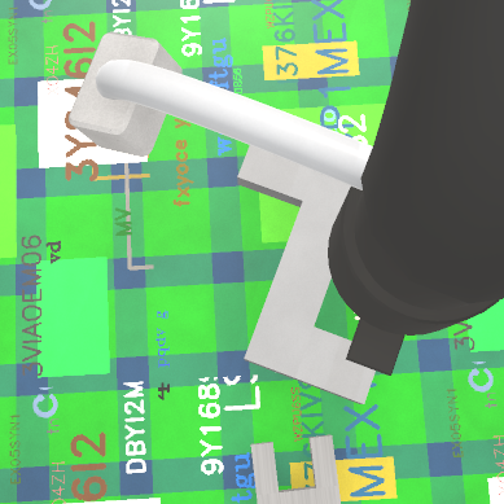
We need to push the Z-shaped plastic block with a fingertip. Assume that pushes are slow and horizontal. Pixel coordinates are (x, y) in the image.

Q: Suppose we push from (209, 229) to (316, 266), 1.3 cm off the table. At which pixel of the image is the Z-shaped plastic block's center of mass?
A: (307, 265)

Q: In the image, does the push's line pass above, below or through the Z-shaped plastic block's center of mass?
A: Through it

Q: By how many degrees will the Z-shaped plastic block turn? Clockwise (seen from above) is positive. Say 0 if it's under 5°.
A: 0
